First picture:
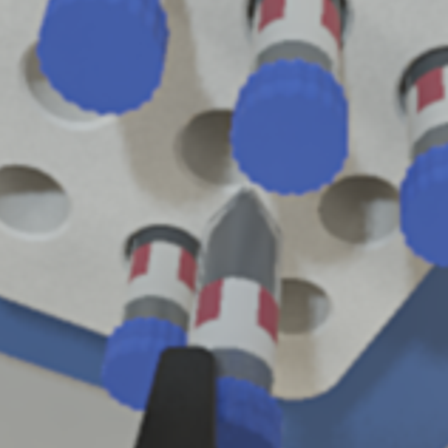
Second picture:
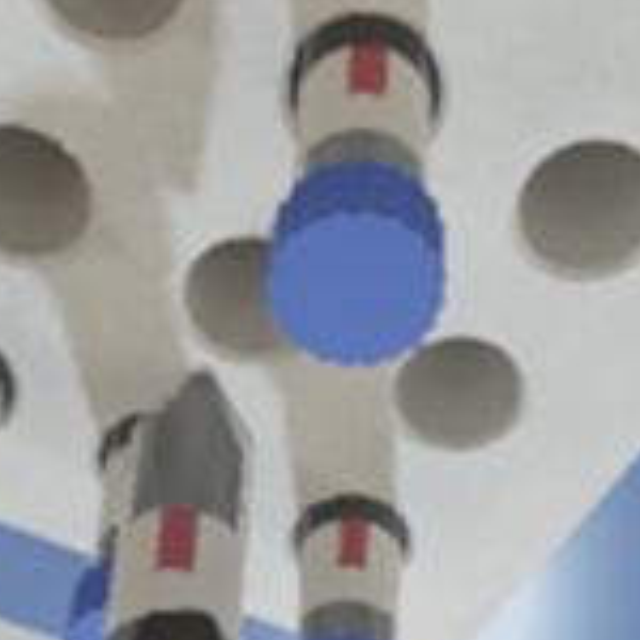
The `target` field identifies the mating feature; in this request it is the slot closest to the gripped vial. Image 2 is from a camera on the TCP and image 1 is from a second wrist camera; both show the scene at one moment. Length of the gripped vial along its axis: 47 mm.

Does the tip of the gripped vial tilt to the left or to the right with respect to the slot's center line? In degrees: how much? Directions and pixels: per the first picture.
0°

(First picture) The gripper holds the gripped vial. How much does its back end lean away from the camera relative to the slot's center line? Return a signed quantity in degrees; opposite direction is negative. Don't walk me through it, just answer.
0

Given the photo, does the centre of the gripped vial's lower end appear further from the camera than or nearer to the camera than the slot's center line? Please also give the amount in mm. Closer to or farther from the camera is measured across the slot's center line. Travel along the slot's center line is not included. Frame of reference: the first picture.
1.1 mm nearer

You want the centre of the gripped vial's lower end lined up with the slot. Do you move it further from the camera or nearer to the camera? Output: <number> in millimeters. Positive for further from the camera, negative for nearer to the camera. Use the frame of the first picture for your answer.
1.1
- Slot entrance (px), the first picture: [223, 152]
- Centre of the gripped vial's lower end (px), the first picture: [247, 193]
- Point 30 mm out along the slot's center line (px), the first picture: [207, 300]
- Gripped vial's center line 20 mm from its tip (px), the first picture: [237, 295]
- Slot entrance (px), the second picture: [250, 302]
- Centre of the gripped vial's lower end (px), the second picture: [200, 375]
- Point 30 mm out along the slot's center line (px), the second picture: [228, 527]
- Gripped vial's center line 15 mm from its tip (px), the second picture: [188, 490]
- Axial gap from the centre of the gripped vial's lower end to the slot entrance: 9.8 mm
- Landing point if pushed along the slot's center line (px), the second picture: [208, 307]
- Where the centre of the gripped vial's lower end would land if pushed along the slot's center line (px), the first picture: [251, 148]

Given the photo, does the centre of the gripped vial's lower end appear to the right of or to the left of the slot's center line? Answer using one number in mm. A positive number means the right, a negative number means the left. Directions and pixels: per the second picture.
-3.9

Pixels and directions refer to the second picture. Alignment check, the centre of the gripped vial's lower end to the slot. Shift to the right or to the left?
Right

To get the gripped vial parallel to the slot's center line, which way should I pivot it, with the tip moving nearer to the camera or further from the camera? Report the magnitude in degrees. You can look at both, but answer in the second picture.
0°
